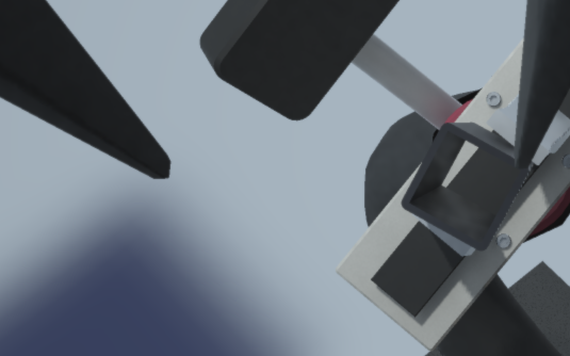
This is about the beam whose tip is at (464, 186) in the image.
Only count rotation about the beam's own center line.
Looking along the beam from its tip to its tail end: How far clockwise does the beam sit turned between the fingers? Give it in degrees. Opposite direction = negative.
-11
